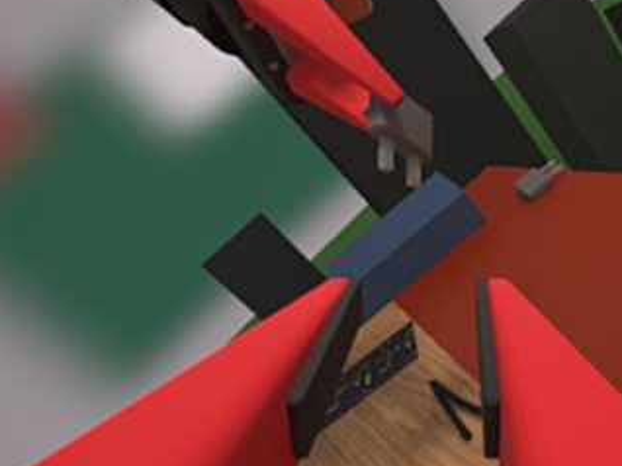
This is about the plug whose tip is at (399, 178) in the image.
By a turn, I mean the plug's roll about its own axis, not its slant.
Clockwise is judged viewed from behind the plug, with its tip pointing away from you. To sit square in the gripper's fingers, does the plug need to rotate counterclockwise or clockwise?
counterclockwise
